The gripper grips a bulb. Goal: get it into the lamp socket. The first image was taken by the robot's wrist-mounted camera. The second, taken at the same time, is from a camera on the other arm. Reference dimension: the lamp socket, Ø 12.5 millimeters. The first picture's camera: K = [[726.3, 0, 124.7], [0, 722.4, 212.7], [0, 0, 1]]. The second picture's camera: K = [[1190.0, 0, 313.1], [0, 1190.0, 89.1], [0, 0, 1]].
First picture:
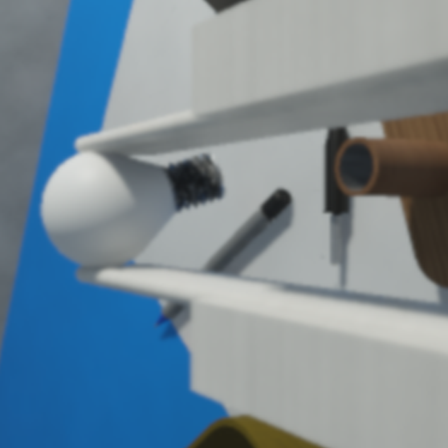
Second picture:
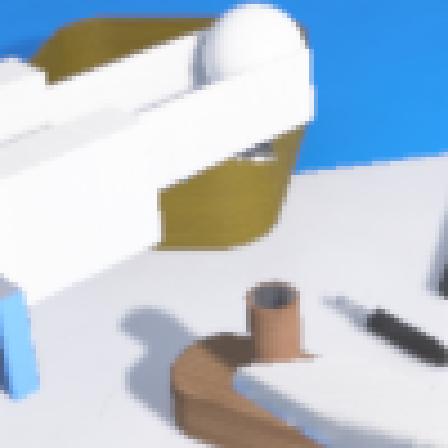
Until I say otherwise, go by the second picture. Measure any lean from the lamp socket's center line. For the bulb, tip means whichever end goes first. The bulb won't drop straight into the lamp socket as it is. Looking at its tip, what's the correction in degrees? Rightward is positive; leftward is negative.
+3°
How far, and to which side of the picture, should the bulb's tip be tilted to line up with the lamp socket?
3° to the right
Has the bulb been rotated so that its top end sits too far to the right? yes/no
yes
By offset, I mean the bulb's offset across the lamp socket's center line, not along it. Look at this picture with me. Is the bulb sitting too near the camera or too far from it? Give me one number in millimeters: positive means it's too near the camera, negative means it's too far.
-2.1 mm
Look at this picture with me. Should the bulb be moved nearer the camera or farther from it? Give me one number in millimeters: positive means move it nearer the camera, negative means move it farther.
+2.1 mm
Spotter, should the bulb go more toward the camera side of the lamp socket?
Yes
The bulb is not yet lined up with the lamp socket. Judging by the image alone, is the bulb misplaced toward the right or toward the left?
Toward the left
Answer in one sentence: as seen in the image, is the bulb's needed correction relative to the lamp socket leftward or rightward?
Its needed correction is rightward.
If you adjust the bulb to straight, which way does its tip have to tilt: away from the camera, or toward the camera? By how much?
Away from the camera, 25 degrees
